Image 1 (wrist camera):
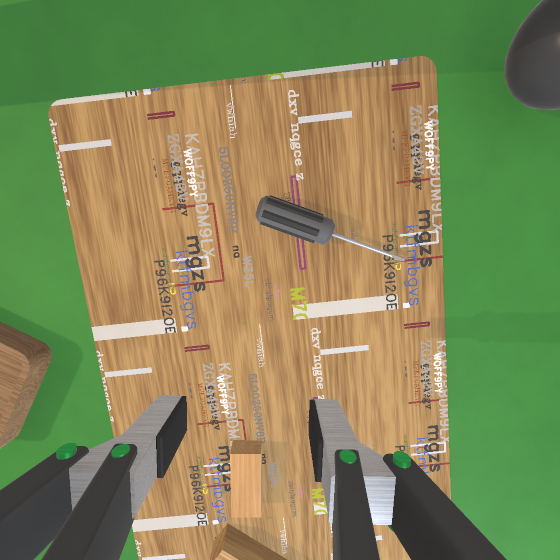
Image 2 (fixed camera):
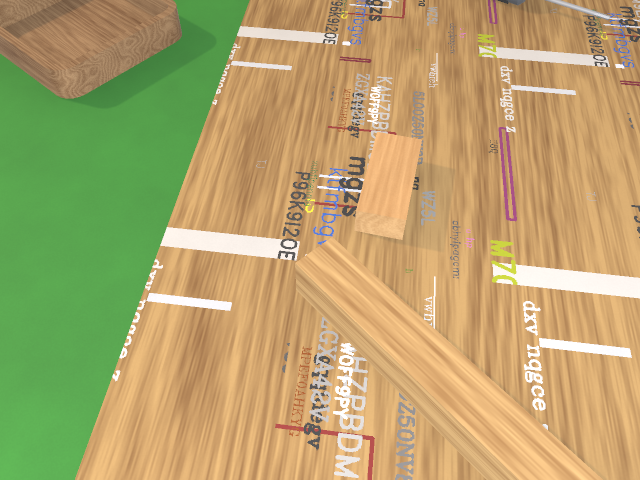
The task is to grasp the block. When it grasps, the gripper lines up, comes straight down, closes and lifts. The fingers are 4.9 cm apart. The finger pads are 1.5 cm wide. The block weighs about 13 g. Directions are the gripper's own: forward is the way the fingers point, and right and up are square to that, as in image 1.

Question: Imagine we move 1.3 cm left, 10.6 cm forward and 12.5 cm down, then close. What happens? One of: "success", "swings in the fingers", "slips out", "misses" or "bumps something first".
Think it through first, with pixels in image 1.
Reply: Open fingertips: [215, 475] and [274, 477]
Their height above the table: 0.8 cm
Way in: clear.
The fingers overlap it by 0.7 cm from their tips.
Width at the pads: 2.4 cm
Once gripped, the pads press on it head-on.
Weight: about 13 g
Center of mass: [247, 478], 0.2 cm horizontally from the middle of where it's gripped
The pads can hold that.
Answer: success
